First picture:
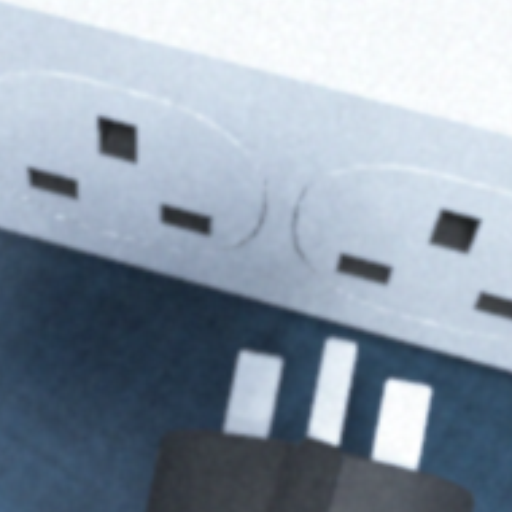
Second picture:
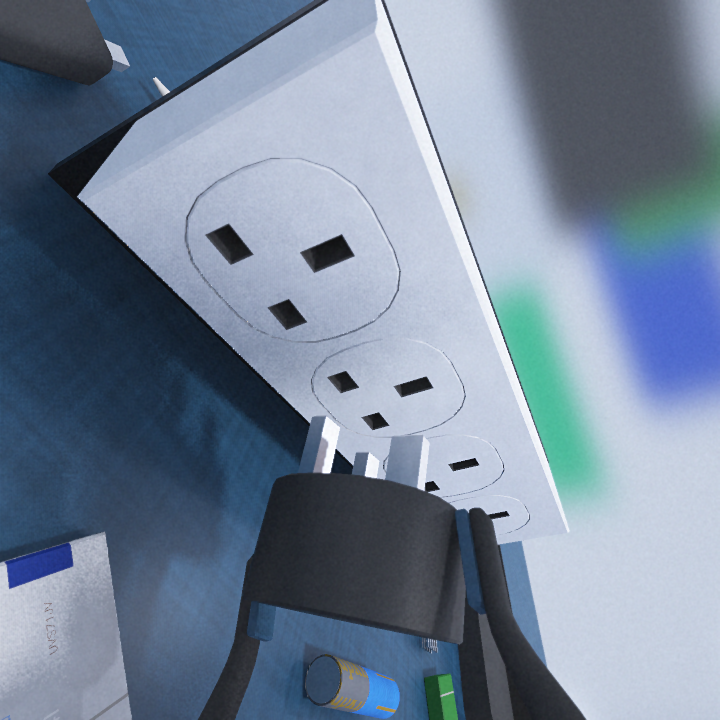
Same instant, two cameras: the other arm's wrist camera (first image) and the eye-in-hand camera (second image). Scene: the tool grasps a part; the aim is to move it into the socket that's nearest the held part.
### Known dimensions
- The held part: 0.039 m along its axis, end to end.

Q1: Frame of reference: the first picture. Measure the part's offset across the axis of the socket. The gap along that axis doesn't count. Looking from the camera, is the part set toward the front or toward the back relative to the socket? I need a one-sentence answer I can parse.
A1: It is set toward the front.

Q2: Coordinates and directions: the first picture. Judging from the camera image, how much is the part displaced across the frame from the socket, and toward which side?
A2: 11.0 mm toward the left

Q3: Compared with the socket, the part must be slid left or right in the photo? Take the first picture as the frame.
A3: Right

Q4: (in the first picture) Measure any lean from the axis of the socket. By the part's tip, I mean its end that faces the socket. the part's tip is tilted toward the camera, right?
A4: yes

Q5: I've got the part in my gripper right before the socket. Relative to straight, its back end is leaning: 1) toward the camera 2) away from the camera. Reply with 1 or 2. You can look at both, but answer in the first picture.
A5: 2

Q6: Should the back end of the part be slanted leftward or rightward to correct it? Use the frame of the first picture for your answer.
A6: It should be slanted leftward.

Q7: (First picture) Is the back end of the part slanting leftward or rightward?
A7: It slants rightward.

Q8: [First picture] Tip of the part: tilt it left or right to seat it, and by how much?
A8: Right by 5°
